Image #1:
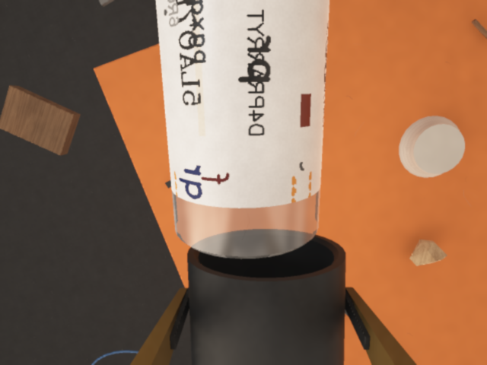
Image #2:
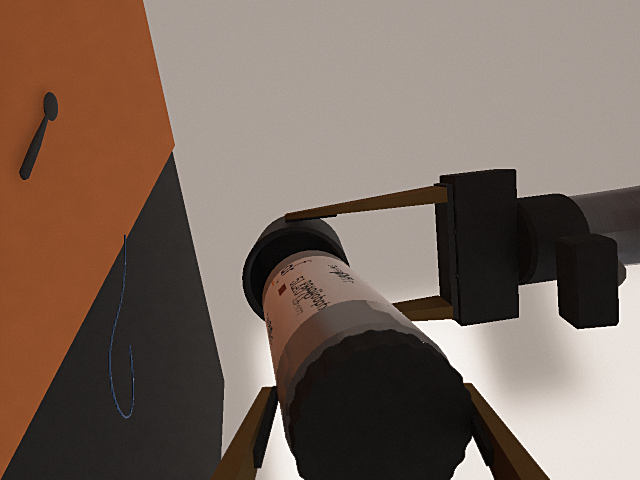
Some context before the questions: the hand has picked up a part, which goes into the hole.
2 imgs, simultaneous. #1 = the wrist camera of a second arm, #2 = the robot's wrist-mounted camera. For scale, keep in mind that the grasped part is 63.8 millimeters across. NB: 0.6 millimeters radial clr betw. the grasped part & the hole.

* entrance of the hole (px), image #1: (265, 248)
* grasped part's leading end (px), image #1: (246, 225)
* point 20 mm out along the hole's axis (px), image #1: (264, 208)
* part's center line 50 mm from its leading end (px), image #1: (244, 114)
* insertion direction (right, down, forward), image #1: [0.02, 0.99, 0.12]
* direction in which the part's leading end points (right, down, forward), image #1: [0.02, 0.96, 0.28]
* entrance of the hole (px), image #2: (296, 280)
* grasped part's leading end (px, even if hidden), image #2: (310, 297)
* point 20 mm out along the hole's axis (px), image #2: (296, 288)
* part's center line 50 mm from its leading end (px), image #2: (325, 323)
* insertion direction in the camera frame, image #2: [-0.03, -0.19, 0.98]
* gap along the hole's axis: 13.8 mm
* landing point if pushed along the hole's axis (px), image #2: (310, 290)
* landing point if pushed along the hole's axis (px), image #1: (247, 255)
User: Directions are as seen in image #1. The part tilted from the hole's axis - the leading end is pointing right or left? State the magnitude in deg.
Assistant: left, 0.4°
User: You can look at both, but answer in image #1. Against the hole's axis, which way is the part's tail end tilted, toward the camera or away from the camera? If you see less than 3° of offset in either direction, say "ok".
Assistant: toward
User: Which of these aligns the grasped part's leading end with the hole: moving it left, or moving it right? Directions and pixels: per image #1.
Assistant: right
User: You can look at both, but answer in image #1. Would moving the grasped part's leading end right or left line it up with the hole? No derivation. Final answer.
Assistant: right
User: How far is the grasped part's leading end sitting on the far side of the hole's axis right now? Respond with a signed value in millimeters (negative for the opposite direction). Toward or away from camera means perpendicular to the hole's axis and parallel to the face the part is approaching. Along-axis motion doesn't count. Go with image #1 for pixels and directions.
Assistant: -8.6
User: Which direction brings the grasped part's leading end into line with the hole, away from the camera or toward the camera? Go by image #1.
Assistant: away
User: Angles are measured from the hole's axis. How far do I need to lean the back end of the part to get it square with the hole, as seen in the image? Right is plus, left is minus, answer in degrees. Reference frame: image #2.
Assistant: -9.0°
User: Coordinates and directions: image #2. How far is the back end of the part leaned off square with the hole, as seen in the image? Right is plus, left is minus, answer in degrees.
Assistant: 9.0°
